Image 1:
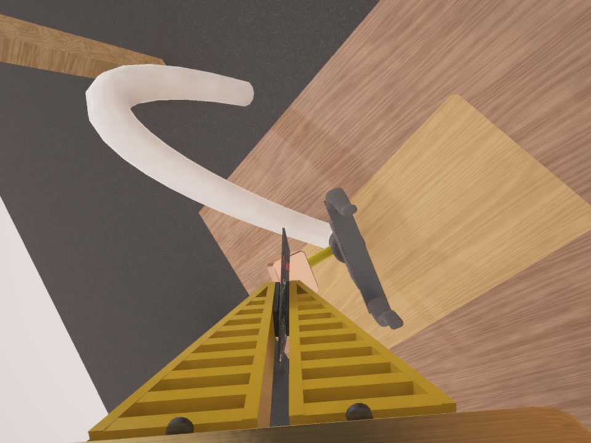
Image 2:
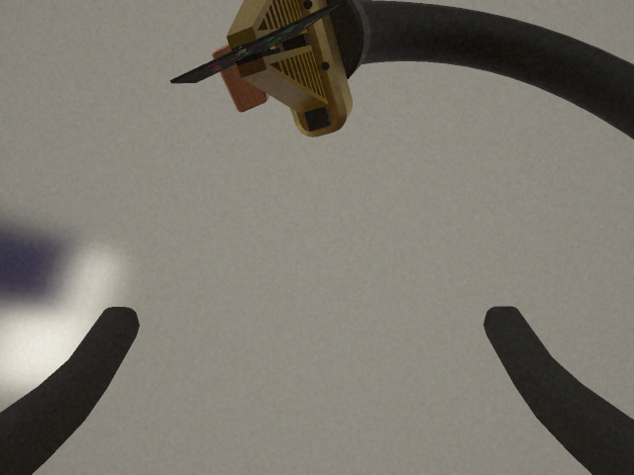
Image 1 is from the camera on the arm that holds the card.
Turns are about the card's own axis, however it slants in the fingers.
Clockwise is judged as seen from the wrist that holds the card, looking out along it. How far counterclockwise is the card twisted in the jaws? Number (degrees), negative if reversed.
-6
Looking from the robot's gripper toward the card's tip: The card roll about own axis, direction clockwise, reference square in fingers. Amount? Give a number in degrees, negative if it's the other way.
+6
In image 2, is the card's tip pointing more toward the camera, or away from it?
toward
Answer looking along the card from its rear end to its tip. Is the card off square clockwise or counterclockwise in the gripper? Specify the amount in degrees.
6 deg clockwise
